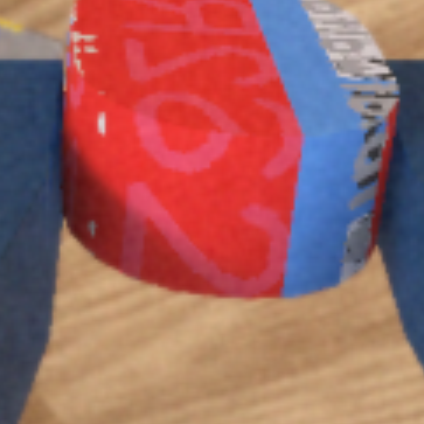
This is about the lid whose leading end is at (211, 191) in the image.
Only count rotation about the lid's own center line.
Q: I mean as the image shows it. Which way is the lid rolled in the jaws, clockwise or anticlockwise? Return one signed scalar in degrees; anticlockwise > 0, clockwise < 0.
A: 4
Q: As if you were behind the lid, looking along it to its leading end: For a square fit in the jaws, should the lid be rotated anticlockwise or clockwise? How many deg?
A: 4 degrees clockwise
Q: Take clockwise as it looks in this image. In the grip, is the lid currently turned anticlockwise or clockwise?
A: anticlockwise
